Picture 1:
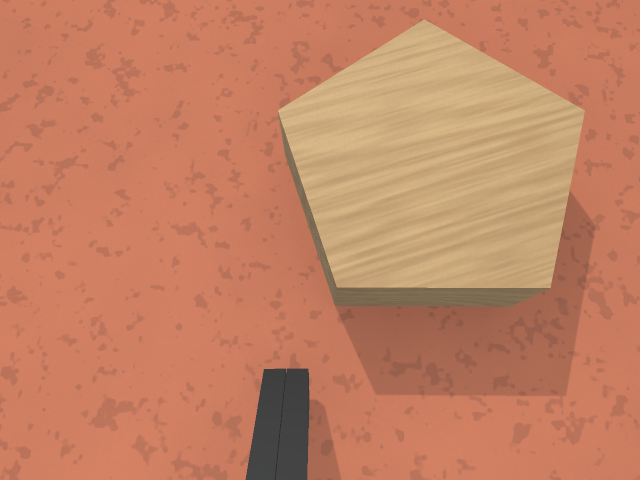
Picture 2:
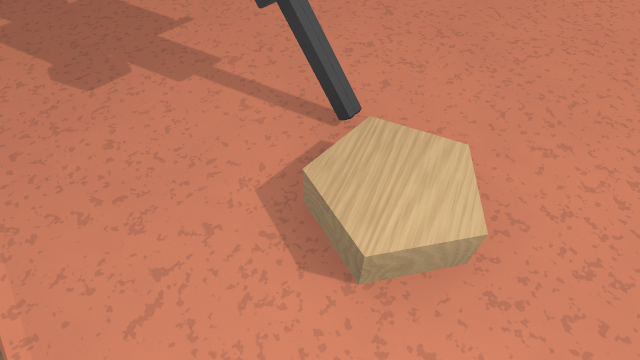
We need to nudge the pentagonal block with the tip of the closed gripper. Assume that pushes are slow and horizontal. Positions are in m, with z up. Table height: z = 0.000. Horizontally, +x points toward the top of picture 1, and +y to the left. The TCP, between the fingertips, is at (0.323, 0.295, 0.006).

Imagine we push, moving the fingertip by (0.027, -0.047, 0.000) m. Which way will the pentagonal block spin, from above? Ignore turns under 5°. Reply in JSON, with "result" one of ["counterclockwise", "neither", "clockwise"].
{"result": "counterclockwise"}

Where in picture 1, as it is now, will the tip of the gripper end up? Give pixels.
(453, 281)

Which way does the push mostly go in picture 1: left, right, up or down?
right

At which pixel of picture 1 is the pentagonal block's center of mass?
(424, 176)

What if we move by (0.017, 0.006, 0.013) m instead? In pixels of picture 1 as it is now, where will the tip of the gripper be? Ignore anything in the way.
(260, 310)
